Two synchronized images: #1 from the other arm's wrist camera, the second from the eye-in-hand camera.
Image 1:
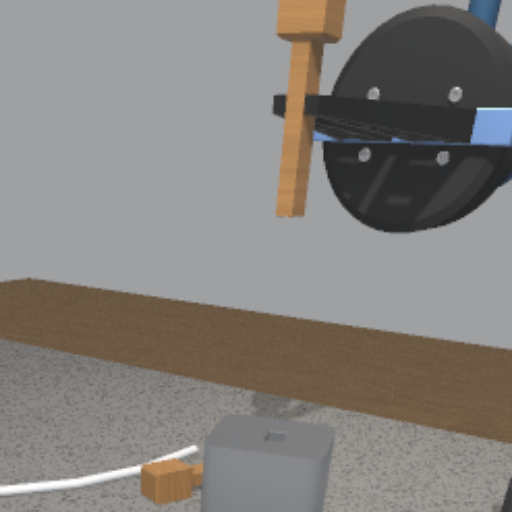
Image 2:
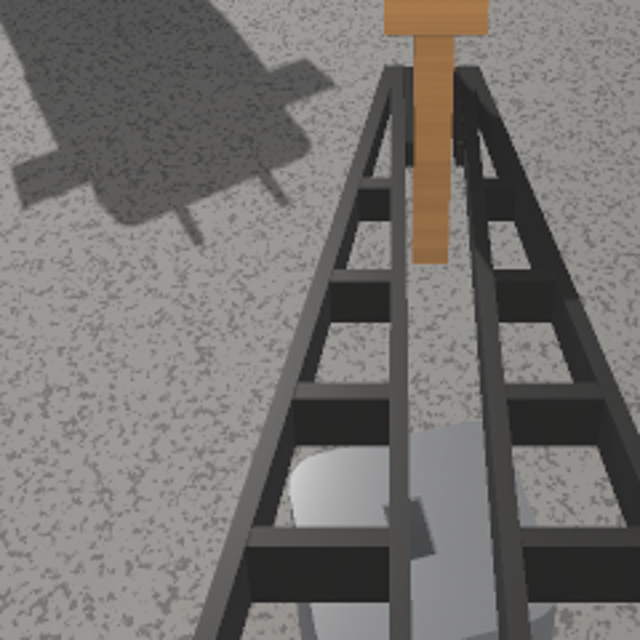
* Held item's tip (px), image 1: (290, 216)
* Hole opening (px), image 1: (275, 436)
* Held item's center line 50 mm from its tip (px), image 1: (311, 17)
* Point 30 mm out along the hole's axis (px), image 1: (284, 354)
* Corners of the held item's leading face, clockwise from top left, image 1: (275, 216), (288, 215), (304, 216), (291, 217)
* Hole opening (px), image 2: (409, 528)
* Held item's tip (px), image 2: (429, 241)
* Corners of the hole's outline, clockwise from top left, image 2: (384, 505), (419, 498), (435, 552), (399, 561)
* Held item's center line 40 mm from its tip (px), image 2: (433, 39)
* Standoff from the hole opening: 73.2 mm
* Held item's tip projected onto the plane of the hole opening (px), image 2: (423, 521)
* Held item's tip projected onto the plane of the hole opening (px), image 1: (266, 435)
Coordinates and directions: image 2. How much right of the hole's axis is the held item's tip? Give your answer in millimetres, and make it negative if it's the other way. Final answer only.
2.8
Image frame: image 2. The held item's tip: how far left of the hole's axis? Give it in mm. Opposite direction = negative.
-2.8
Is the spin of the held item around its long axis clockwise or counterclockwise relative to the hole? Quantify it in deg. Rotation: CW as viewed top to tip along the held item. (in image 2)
Clockwise, 14 degrees
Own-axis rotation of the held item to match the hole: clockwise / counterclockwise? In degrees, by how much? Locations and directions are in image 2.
Counterclockwise, 14 degrees
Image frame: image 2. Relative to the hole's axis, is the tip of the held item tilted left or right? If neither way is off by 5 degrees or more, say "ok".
ok
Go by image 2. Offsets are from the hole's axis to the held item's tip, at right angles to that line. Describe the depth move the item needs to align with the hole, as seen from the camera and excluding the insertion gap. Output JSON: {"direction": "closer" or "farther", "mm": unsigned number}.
{"direction": "closer", "mm": 1.7}
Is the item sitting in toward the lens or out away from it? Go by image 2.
out
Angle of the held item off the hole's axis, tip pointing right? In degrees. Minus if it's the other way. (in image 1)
0
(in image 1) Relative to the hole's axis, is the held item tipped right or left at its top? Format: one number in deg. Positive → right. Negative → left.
0
